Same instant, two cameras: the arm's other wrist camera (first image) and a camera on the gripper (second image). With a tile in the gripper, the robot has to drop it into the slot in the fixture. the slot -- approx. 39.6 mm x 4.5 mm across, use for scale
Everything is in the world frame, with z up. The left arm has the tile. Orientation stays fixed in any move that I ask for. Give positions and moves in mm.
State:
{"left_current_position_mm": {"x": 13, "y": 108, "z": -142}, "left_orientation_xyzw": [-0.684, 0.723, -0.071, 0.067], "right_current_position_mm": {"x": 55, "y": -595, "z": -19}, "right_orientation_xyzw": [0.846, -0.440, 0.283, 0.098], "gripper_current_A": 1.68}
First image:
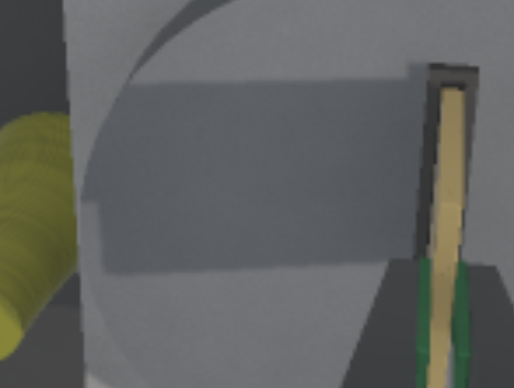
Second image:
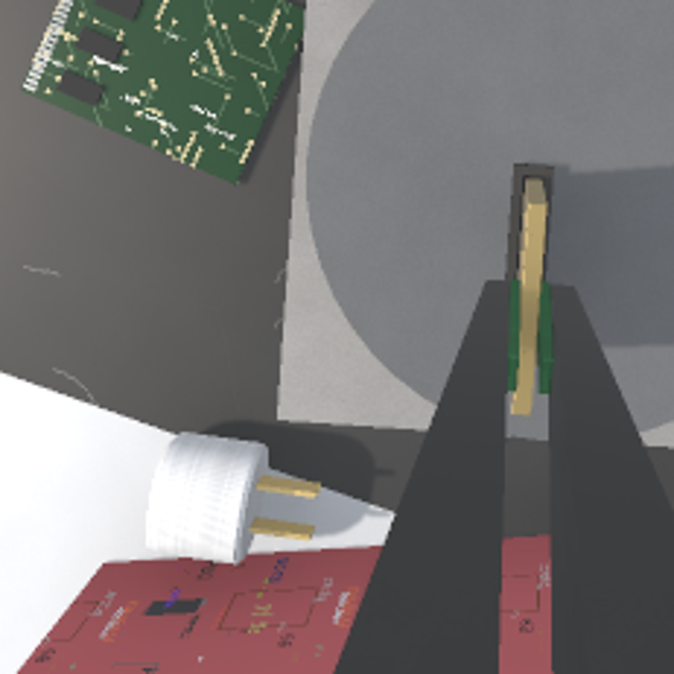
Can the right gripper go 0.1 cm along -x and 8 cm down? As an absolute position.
{"x": 54, "y": -595, "z": -99}
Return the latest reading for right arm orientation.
[0.846, -0.440, 0.283, 0.098]
